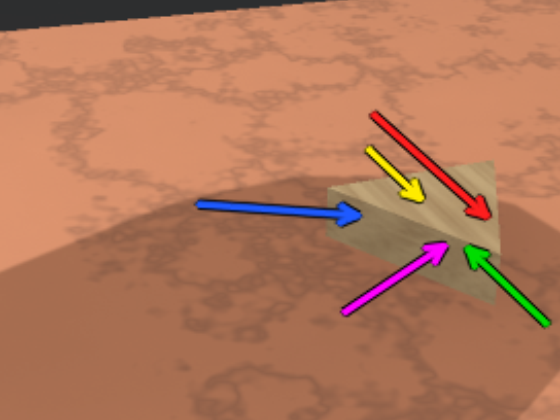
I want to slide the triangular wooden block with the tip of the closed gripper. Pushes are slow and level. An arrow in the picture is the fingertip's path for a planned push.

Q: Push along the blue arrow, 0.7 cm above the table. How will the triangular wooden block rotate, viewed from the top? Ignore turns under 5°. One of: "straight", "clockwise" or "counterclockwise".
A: straight

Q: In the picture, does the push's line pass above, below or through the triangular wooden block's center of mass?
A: Through it

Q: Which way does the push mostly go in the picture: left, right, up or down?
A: right

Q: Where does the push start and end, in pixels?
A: From [199, 204] to [357, 215]
